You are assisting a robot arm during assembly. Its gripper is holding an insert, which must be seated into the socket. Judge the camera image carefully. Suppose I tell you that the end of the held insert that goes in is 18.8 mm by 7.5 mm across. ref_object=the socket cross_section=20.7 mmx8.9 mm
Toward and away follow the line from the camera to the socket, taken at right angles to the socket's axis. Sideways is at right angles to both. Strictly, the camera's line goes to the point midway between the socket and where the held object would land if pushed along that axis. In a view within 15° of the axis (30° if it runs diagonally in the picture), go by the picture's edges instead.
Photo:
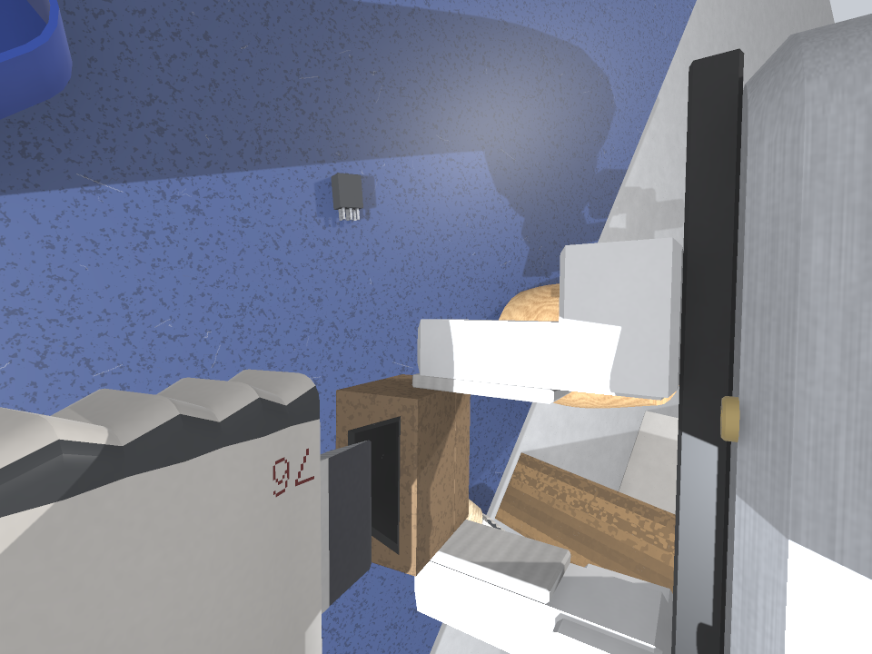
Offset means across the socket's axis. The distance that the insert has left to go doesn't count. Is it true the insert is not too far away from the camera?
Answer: Yes
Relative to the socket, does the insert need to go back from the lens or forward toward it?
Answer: Back from the lens, 1.7 mm.
